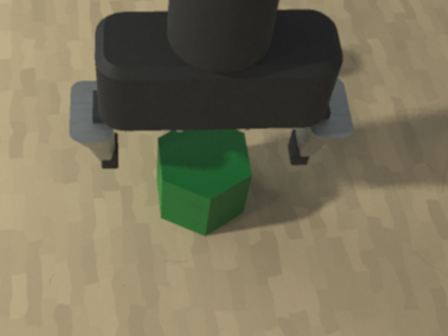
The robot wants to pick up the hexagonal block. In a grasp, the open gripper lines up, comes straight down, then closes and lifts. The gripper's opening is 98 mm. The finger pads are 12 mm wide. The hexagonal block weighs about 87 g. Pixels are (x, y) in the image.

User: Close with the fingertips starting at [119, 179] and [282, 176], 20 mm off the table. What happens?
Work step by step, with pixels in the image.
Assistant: Way in: clear.
The fingers overlap it by 22 mm from their tips.
Width at the pads: 51 mm
Once gripped, the pads press on it head-on.
Weight: about 87 g
Center of mass: [201, 176], 0 mm horizontally from the middle of where it's gripped
The pads can hold that.
Answer: It's held firmly, and lifts cleanly.
